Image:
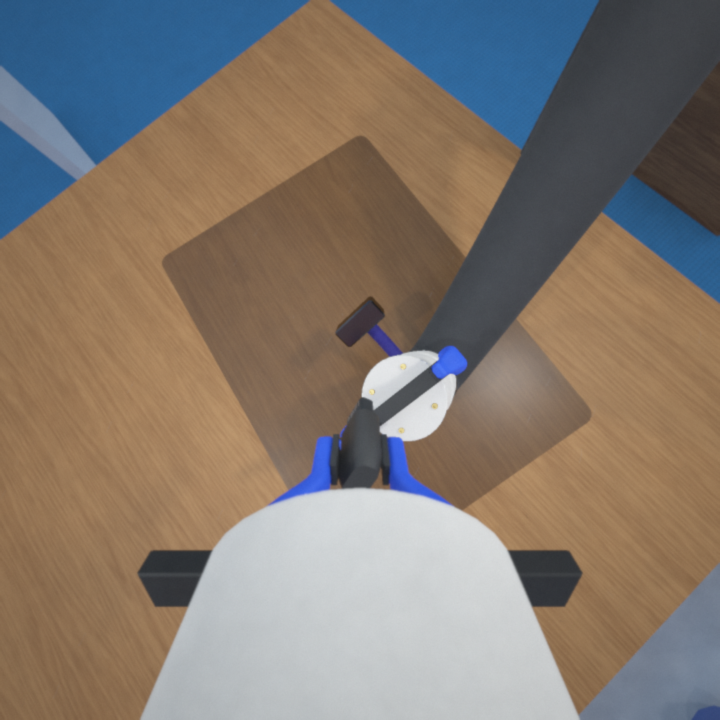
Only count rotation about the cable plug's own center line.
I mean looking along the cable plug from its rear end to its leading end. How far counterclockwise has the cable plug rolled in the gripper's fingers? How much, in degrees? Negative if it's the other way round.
-27
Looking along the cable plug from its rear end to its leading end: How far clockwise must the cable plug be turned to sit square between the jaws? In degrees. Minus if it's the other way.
-27
